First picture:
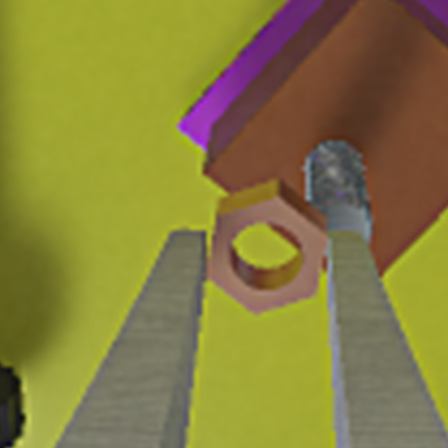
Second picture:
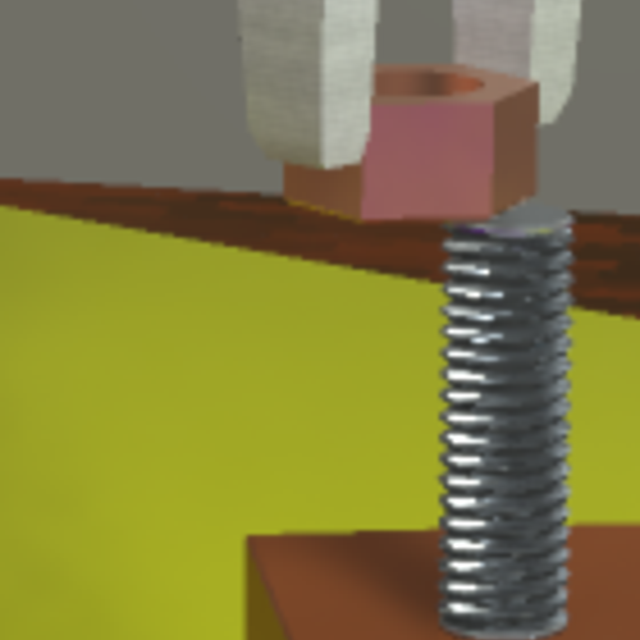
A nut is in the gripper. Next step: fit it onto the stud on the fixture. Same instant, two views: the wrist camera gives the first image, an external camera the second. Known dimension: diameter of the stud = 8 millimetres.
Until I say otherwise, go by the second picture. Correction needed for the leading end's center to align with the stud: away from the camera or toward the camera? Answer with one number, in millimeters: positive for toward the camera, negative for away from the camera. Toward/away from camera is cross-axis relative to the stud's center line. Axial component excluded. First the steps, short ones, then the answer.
The second picture: leading end at (410, 200), stud at (508, 214)
The first picture: leading end at (267, 235), stud at (340, 230)
Let g be the gap along the axis, d the offset away from the second picture's camera, and s the offset to the right in the second picture
s ≈ -5.7 mm
In the second picture it looks 0.7 mm out along the axis: 0.98 g + 0.2 d = 0.7
In the first picture it looks -8.6 mm across the axis (right is positive): 0.83 d + 0.56 s = -8.6
Solving: g = 2.0 mm, d = -6.5 mm
So: -6.5
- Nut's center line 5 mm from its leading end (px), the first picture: (266, 251)
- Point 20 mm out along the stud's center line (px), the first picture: (346, 298)
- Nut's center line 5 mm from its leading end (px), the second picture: (411, 114)
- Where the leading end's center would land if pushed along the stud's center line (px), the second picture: (410, 235)
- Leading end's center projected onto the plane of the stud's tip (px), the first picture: (267, 229)
